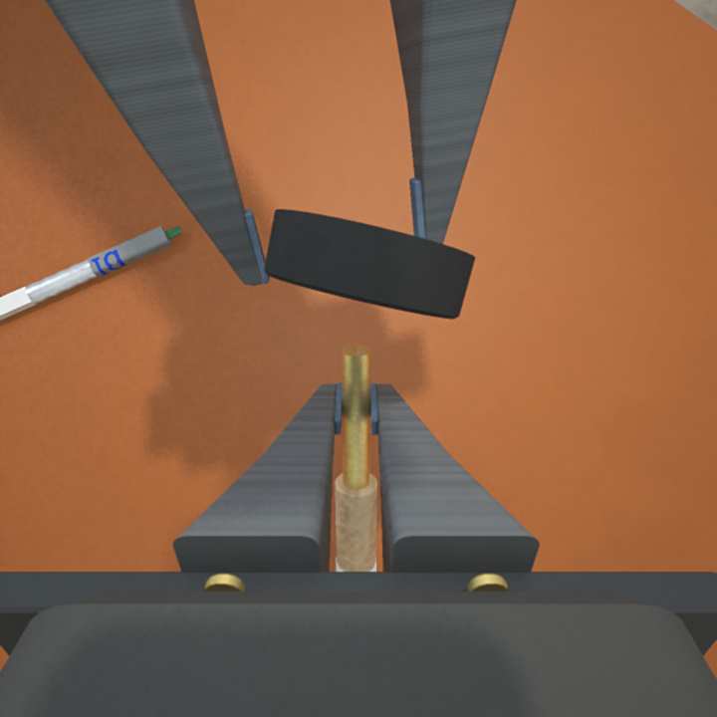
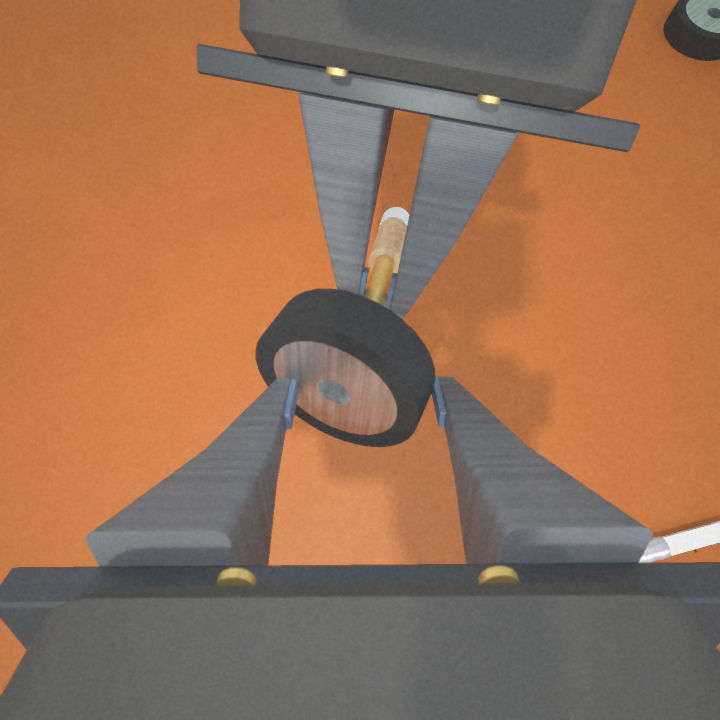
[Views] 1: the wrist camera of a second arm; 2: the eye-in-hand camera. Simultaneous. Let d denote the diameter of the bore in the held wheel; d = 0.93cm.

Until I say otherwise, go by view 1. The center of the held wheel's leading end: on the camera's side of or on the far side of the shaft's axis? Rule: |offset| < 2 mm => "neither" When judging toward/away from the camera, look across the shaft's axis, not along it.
neither
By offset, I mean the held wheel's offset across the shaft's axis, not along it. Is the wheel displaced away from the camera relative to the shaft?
Yes
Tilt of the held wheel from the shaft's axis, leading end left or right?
Left
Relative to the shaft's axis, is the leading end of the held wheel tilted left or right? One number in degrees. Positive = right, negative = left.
-13
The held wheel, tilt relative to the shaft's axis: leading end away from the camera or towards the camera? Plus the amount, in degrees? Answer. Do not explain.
Towards, 12°
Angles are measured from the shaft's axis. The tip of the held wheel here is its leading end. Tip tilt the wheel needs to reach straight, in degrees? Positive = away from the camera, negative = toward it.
+12°
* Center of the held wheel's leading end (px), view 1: (361, 295)
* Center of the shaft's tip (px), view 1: (356, 350)
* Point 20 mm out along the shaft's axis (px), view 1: (356, 265)
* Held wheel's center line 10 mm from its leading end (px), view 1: (371, 251)
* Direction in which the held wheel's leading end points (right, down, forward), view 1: [-0.22, 0.95, 0.20]
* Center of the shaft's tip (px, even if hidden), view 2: (368, 325)
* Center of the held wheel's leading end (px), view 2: (355, 354)
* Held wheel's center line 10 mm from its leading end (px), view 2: (339, 381)
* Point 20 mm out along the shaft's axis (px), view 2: (356, 369)
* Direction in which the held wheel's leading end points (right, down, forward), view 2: [0.41, -0.70, 0.58]
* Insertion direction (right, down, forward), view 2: [0.17, -0.63, 0.76]
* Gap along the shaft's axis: 13.0 mm
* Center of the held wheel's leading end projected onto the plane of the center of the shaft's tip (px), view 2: (363, 327)
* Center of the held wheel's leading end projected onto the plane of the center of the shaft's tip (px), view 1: (361, 348)
